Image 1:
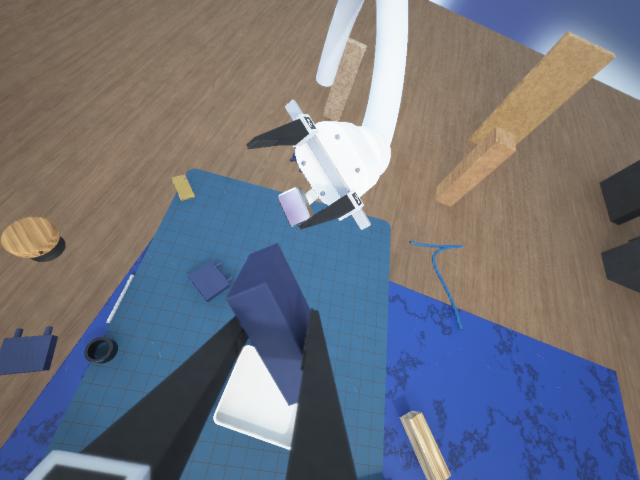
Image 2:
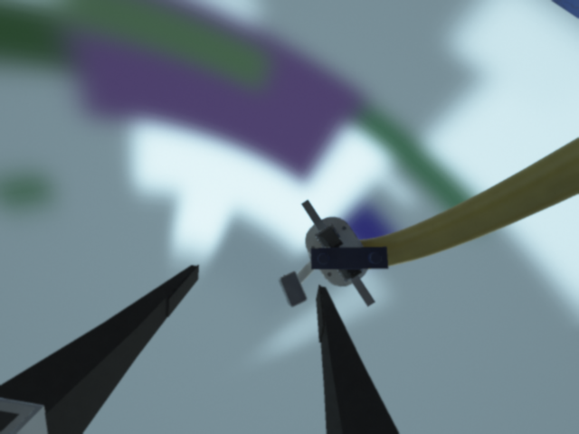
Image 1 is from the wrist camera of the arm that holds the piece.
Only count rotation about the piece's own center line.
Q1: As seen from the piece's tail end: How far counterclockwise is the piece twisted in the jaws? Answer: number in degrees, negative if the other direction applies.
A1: +31

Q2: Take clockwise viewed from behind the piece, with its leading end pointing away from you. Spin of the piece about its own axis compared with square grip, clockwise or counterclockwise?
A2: counterclockwise
